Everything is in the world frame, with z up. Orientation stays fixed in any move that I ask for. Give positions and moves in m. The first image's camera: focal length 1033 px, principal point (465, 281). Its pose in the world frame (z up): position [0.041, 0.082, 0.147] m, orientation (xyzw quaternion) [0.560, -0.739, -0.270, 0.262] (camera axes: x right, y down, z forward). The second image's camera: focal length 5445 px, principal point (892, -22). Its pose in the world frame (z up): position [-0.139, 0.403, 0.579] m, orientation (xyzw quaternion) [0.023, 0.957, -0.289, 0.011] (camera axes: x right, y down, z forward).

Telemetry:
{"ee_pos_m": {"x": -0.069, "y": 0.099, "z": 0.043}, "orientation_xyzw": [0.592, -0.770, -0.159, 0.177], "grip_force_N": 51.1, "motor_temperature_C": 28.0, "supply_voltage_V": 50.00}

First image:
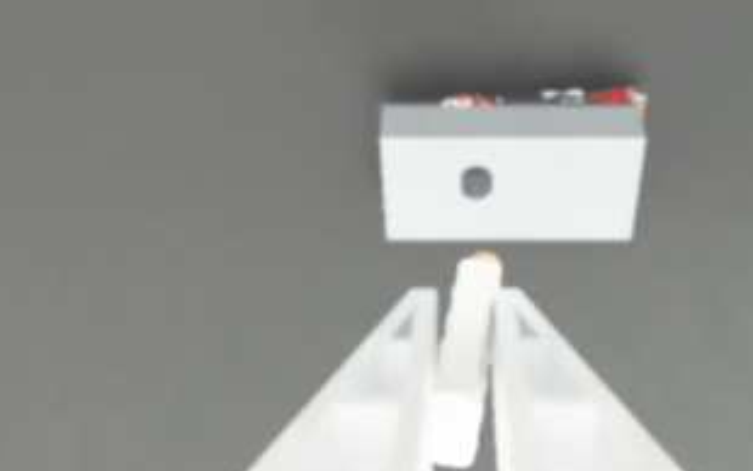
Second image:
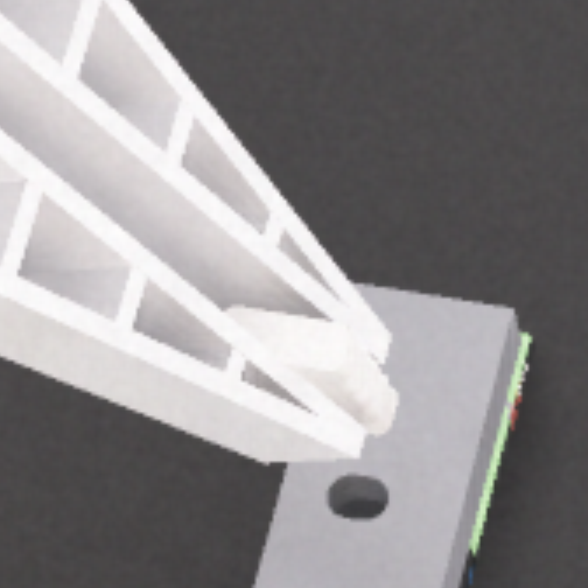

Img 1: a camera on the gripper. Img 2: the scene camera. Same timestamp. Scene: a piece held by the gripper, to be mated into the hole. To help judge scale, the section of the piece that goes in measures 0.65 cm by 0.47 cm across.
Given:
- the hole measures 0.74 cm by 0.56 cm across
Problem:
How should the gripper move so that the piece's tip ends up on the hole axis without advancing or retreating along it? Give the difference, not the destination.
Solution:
{"x": 0.001, "y": 0.001, "z": 0.000}

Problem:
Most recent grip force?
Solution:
51.1 N

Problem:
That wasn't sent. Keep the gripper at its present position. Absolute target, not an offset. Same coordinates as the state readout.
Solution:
{"x": -0.069, "y": 0.099, "z": 0.043}
